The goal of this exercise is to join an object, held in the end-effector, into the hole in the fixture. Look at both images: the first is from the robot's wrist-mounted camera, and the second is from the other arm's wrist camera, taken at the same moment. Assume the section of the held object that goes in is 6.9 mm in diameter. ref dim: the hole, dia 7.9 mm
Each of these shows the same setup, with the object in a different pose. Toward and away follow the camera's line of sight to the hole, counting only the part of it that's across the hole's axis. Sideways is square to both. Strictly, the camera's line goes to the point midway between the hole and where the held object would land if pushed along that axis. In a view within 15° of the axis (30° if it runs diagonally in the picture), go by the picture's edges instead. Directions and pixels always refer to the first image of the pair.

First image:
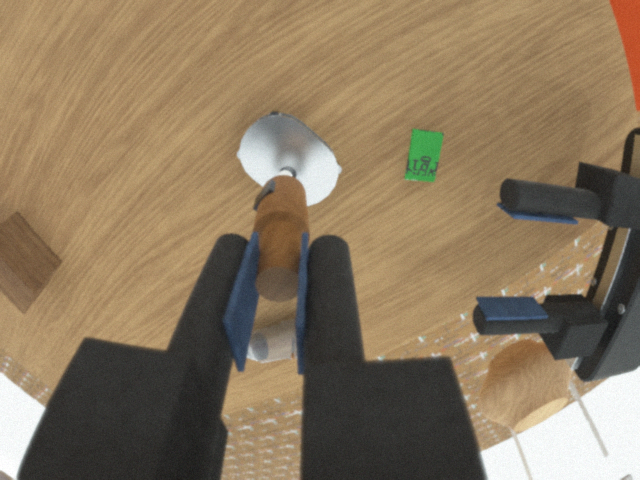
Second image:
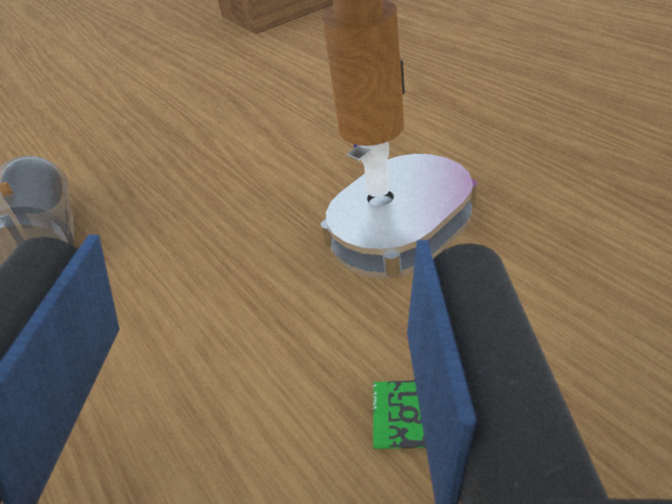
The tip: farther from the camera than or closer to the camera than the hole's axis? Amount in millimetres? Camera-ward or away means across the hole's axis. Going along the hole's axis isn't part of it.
farther, 1 mm
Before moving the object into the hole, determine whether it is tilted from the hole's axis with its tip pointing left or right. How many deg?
left, 2°
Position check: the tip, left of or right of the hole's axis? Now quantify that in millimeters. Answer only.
left, 1 mm
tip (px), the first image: (284, 176)
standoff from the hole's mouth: 2 mm

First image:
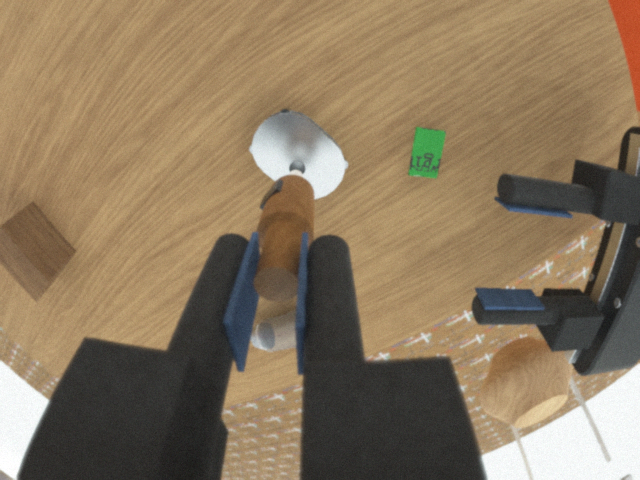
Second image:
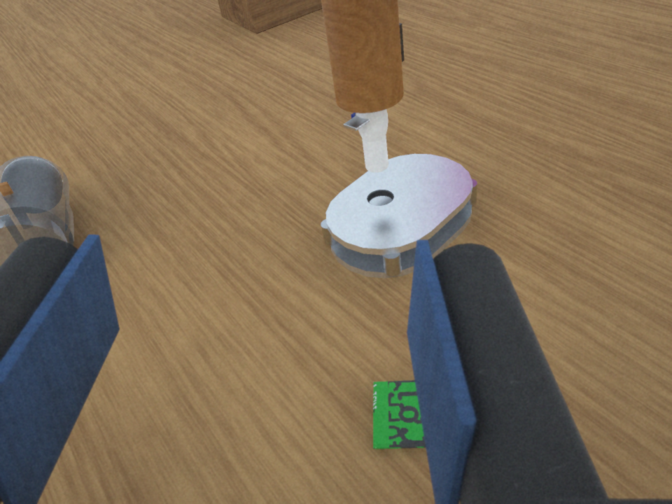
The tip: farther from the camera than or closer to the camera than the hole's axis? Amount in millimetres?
0 mm
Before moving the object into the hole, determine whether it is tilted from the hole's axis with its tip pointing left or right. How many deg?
0°
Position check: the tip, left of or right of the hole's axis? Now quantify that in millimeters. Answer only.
0 mm
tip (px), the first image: (295, 176)
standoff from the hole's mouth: 12 mm

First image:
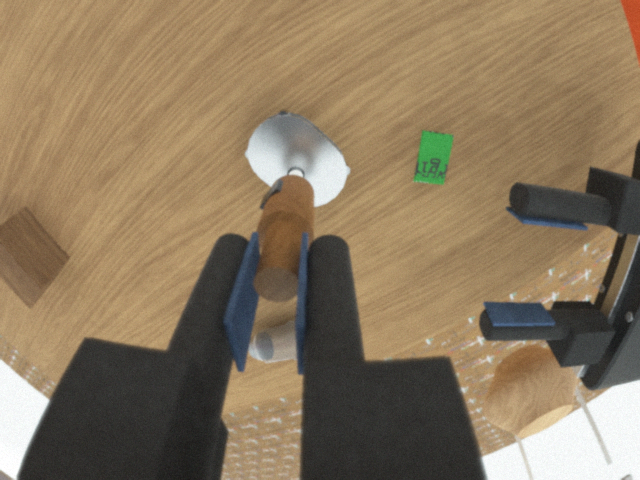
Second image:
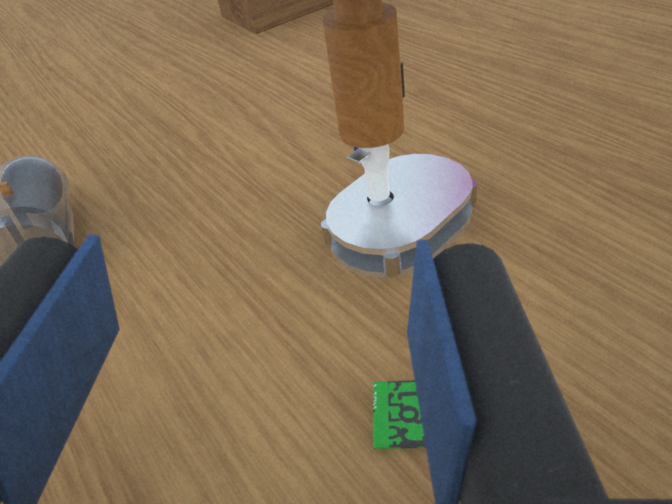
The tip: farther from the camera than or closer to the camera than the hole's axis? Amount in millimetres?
0 mm
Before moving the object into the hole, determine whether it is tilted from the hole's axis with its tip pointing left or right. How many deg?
0°
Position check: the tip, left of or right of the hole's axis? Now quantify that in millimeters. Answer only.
0 mm
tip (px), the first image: (295, 176)
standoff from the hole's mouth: 1 mm

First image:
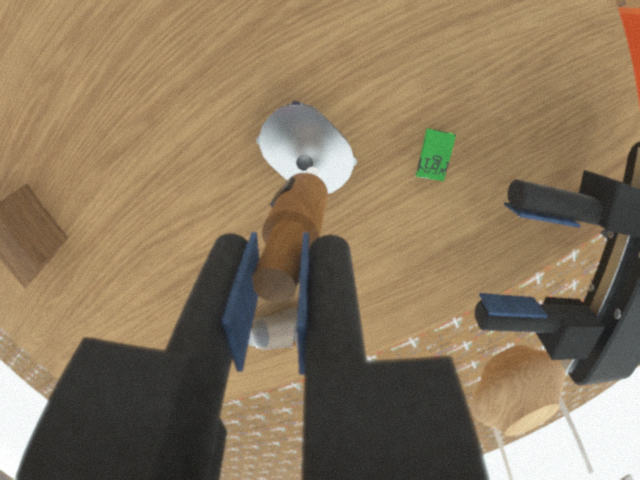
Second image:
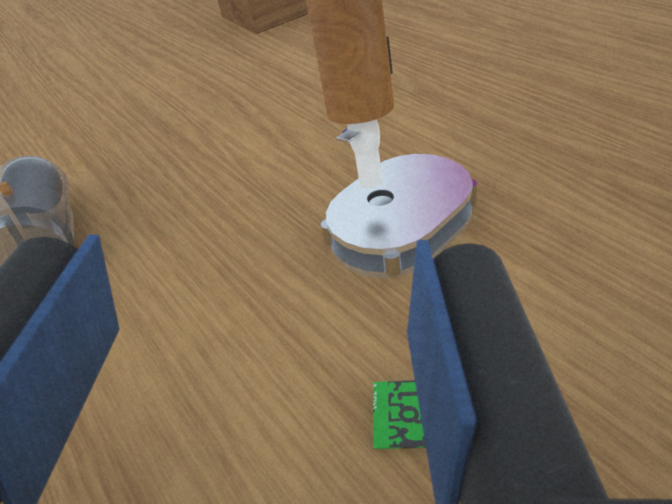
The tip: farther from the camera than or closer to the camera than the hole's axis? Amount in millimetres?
farther, 2 mm
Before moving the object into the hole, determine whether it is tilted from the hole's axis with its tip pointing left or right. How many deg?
right, 6°
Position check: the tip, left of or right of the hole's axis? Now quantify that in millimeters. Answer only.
right, 4 mm
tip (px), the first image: (312, 173)
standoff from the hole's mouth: 9 mm

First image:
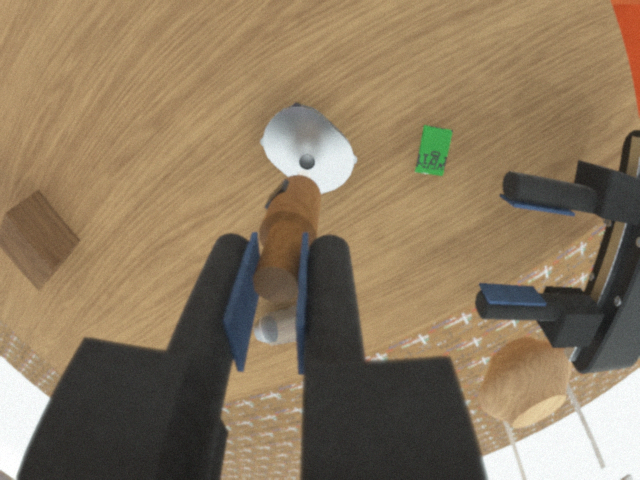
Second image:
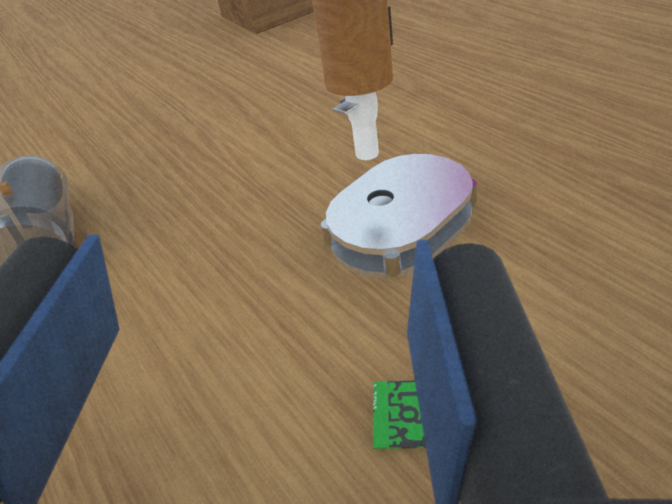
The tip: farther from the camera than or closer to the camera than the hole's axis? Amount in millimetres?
farther, 3 mm
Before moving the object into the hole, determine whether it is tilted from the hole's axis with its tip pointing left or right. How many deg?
right, 3°
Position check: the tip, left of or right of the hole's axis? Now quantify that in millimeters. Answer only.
left, 1 mm
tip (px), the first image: (303, 176)
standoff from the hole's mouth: 16 mm

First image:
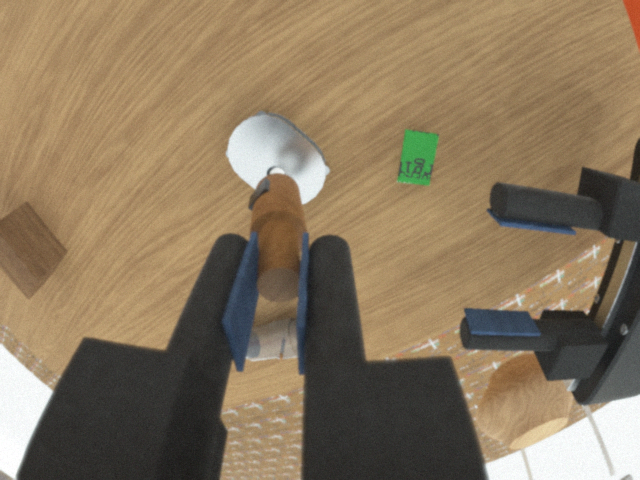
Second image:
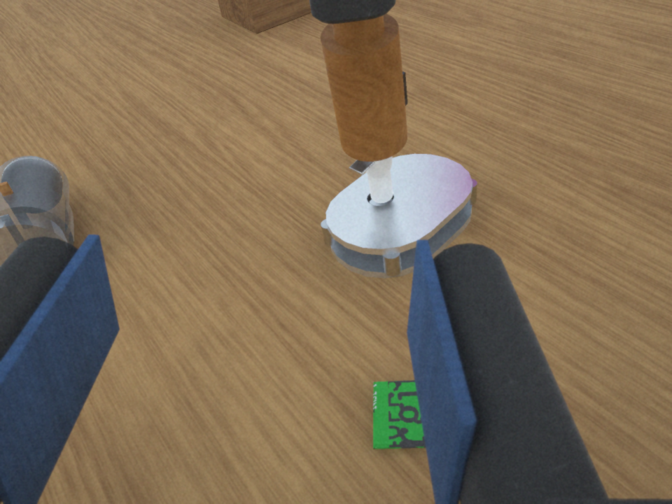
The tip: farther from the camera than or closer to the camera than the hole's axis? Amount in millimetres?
closer, 1 mm
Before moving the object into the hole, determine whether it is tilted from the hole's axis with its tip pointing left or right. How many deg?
left, 9°
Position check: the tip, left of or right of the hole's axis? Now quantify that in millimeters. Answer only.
right, 1 mm
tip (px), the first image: (277, 174)
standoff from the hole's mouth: 2 mm
